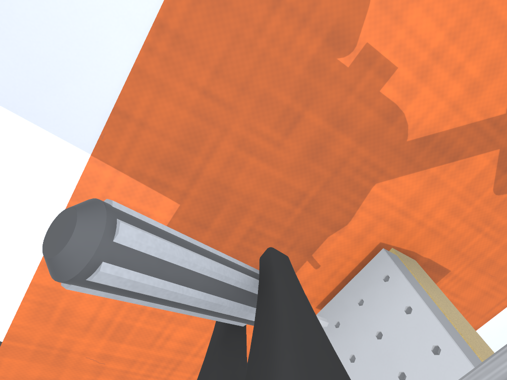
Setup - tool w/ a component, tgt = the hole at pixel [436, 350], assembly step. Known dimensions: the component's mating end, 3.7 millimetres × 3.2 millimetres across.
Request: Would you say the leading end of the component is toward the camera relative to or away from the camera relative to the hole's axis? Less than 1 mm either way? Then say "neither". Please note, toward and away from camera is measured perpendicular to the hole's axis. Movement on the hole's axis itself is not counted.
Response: Away
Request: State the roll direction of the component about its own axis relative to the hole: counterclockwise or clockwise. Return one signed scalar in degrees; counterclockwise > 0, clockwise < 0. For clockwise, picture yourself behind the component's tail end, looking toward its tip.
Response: 1
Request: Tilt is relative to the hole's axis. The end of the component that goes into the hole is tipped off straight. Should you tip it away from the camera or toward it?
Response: toward
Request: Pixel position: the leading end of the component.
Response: (324, 323)
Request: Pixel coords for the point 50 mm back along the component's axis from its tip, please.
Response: (268, 303)
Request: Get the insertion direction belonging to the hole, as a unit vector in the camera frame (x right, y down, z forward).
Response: [0.81, 0.42, 0.41]
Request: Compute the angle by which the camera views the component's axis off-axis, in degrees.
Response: 21°
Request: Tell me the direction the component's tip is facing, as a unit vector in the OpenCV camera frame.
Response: [0.52, 0.43, 0.74]
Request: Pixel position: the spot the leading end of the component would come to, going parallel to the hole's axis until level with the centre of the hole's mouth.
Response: (372, 339)
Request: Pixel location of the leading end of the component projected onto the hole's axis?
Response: (385, 331)
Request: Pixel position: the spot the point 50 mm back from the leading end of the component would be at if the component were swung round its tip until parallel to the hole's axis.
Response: (227, 288)
